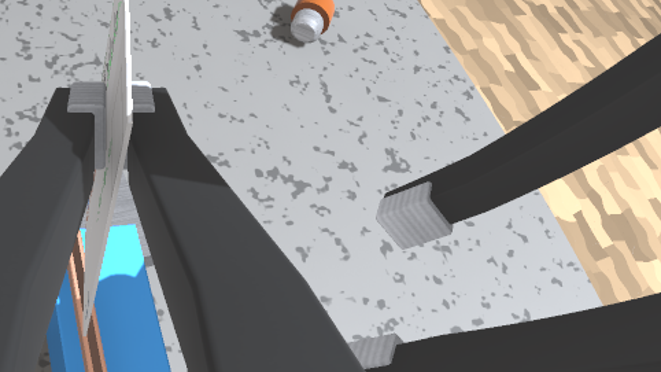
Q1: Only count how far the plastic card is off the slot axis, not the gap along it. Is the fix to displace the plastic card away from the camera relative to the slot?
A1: No

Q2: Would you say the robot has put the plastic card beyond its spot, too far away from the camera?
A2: Yes

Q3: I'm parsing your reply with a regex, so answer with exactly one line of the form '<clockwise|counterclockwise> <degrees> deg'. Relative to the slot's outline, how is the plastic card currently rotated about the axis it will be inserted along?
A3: clockwise 10.2 deg

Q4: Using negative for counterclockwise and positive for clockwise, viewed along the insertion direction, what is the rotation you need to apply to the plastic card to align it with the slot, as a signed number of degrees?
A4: -10.2°

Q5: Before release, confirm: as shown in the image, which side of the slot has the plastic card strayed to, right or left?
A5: Left

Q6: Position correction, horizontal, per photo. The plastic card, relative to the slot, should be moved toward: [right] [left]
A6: Right

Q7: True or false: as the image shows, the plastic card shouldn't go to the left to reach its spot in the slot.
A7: True
